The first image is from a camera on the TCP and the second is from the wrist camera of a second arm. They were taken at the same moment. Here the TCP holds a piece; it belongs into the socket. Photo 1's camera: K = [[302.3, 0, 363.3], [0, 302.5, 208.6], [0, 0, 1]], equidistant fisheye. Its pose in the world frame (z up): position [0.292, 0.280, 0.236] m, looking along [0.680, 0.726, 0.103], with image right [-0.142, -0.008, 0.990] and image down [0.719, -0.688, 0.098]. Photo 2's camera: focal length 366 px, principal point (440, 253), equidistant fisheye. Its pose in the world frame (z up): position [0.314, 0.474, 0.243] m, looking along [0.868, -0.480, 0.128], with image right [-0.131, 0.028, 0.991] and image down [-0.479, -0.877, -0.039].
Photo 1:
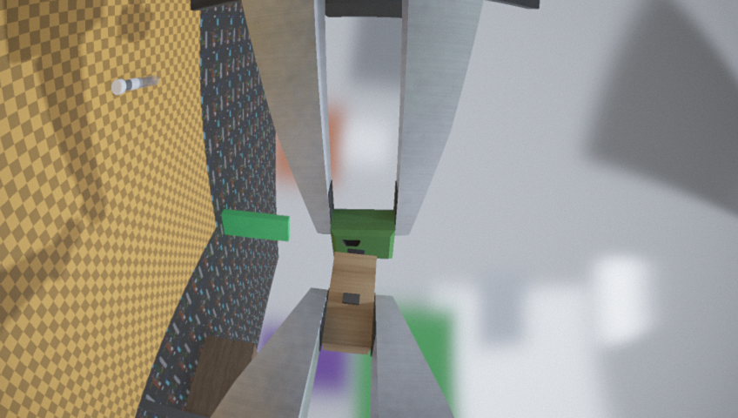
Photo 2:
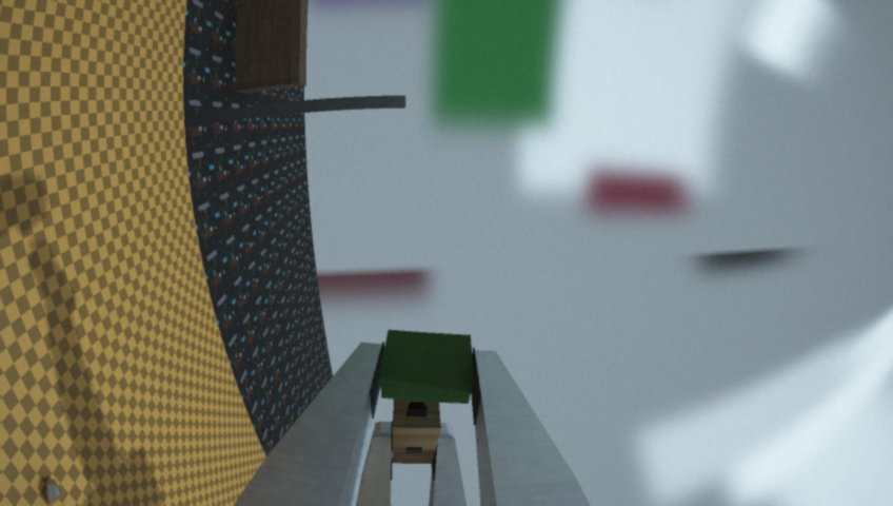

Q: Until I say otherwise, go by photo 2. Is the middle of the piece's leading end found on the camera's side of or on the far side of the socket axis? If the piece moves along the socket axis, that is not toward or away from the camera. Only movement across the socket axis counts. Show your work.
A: Photo 2: tip at (417, 405), socket at (411, 389)
Photo 1: tip at (356, 251), socket at (351, 243)
Let g be the gap along the axis, d the offset away from photo 2's camera, and s the offset to the right in photo 2
s ≈ 2.4 mm
In photo 2 it looks 6.1 mm out along the axis: 0.65 g - 0.76 d + 0.01 s = 6.1
In photo 1 it looks 3.4 mm out along the axis: 0.76 g + 0.65 d - 0.03 s = 3.4
Solving: g = 6.6 mm, d = -2.4 mm
Final answer: Camera's side
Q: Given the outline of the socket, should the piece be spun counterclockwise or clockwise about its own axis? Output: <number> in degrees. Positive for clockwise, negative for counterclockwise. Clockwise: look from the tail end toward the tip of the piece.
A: -5
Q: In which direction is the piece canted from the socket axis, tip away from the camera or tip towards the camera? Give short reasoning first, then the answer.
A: Tip at (417, 405)
30 mm back along its center line: (413, 438)
If it were straight, that would be at (415, 446)
The difference has a component of 8.1 px away from the camera
At about 1.9 px/mm, that's 8.1 / 1.9 = 4.3 mm
Its tail end leans asin(4.3 / 30) = 8° that way, so its tip points towards the camera
Final answer: Towards
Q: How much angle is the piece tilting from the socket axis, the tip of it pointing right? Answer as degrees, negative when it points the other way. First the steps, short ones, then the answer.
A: Tip at (417, 405)
30 mm back along its center line: (413, 438)
If it were straight, that would be at (415, 446)
The difference has a component of 2.8 px left
At about 2.34 px/mm, that's 2.8 / 2.34 = 1.2 mm
Its tail end leans asin(1.2 / 30) = 2° that way, so its tip points right
Final answer: +2
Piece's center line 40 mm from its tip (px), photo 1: (347, 338)
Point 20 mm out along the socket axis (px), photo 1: (348, 278)
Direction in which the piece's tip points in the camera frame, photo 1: [0.08, -0.78, 0.62]
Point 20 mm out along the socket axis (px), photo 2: (410, 420)
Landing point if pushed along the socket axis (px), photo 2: (417, 394)
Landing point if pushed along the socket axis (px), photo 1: (356, 240)
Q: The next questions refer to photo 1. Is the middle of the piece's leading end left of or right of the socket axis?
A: Right
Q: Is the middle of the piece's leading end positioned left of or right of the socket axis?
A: Right
